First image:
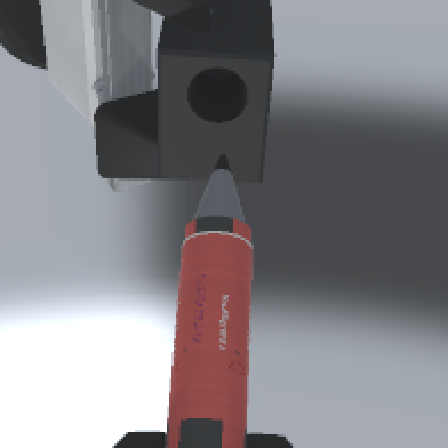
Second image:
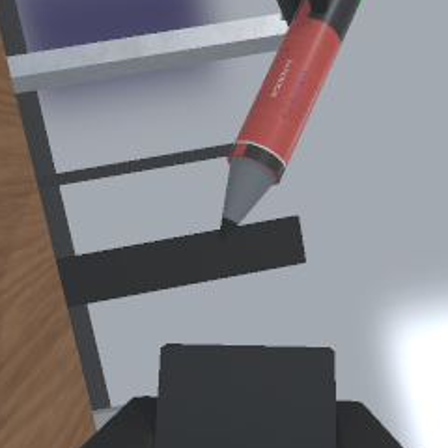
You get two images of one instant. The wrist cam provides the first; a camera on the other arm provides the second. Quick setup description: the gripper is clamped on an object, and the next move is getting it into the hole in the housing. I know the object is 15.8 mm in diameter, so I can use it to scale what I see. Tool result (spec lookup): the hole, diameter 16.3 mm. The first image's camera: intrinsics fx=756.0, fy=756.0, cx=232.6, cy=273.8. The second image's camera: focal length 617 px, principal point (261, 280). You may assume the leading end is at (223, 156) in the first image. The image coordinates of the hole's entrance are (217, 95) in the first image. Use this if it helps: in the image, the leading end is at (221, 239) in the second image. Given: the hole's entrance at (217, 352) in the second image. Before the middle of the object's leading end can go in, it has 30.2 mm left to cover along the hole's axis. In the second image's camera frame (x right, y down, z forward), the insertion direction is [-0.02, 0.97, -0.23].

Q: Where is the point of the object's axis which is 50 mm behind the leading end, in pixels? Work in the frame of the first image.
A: (211, 354)

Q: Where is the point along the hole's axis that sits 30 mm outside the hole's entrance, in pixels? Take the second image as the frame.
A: (222, 238)

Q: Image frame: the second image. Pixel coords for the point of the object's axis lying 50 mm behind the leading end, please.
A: (293, 82)

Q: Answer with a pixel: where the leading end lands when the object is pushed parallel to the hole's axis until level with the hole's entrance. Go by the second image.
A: (217, 352)

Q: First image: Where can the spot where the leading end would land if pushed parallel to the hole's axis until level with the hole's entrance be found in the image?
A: (225, 95)

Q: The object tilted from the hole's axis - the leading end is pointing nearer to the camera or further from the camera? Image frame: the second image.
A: further

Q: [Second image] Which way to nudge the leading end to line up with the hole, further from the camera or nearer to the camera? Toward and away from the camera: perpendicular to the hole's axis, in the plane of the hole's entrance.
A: nearer

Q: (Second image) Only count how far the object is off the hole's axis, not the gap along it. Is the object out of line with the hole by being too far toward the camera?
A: No

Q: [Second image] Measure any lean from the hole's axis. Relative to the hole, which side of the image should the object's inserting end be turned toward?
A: Right

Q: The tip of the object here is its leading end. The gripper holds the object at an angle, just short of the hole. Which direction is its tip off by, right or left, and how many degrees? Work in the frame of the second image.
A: Left, 22 degrees
